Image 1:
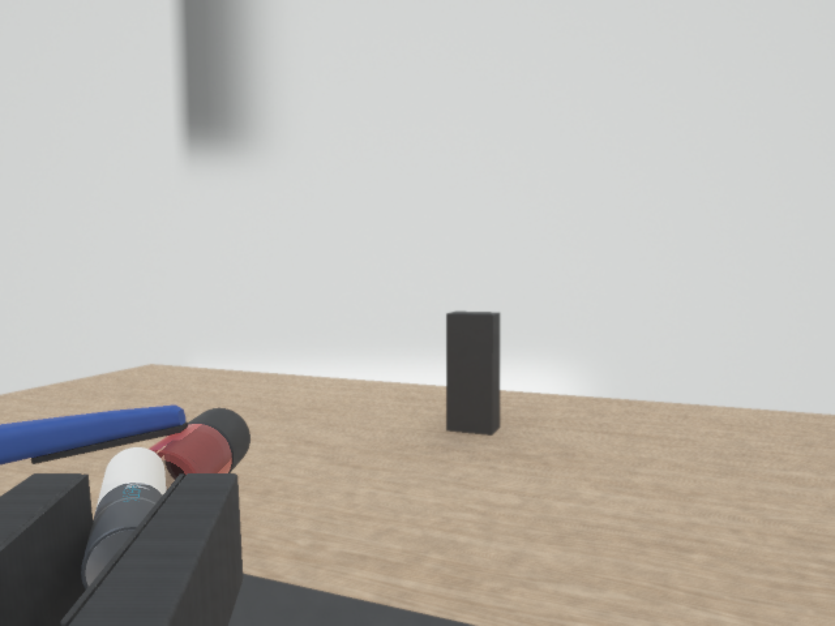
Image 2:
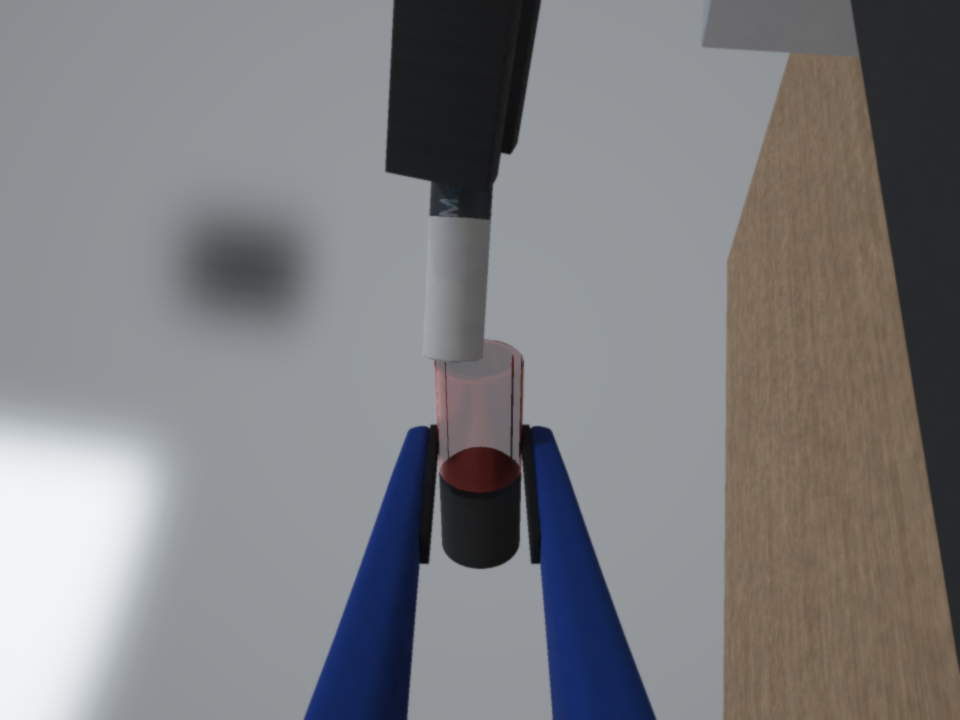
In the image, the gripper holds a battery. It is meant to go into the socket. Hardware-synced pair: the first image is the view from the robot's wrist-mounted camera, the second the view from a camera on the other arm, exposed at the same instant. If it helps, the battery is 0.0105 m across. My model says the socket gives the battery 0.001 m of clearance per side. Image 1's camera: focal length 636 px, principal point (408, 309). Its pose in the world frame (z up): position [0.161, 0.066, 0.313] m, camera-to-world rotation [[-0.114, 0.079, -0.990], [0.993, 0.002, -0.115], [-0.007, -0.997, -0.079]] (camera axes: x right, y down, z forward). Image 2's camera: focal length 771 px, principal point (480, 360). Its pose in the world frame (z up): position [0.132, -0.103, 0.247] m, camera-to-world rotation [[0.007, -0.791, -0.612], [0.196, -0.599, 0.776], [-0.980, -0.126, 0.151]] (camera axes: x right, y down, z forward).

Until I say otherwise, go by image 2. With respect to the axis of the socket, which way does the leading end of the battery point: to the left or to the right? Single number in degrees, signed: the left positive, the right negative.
4
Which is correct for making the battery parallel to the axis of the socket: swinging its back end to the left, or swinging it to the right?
left
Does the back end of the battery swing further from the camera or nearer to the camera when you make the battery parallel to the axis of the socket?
nearer
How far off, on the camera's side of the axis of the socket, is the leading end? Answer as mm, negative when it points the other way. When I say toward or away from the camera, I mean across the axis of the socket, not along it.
3
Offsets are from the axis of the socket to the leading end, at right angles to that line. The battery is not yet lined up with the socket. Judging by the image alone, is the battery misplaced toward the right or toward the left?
Toward the left
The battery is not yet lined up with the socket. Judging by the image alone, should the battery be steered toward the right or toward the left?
Toward the right
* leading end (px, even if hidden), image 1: (135, 474)
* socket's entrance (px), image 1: (158, 491)
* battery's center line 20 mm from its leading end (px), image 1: (132, 507)
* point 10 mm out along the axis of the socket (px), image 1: (137, 509)
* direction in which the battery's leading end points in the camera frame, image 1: [-0.37, -0.03, 0.93]
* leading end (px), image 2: (452, 357)
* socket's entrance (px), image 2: (479, 358)
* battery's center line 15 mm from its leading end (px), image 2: (457, 271)
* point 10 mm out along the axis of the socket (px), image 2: (478, 308)
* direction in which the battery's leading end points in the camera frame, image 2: [-0.06, 0.99, 0.16]
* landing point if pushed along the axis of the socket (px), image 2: (452, 366)
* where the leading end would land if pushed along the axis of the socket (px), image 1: (139, 471)
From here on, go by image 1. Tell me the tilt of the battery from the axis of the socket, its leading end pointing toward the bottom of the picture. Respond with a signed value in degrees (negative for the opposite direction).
0
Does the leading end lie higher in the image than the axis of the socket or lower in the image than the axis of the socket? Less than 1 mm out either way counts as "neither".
higher
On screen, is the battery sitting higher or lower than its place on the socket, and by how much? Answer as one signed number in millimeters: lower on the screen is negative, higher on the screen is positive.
+4 mm
